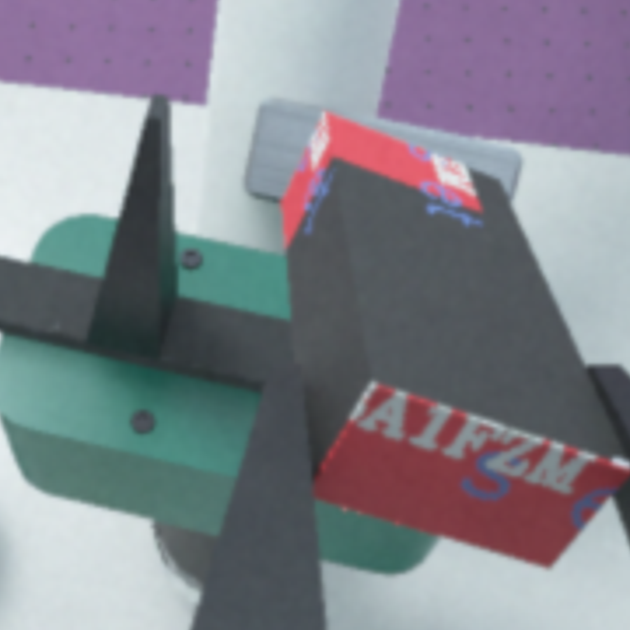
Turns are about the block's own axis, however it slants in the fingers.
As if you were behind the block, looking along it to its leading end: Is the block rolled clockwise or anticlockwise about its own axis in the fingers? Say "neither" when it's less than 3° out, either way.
clockwise
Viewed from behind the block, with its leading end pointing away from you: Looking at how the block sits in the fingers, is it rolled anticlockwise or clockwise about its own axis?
clockwise
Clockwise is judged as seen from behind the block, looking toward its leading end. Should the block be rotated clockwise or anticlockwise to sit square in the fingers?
anticlockwise
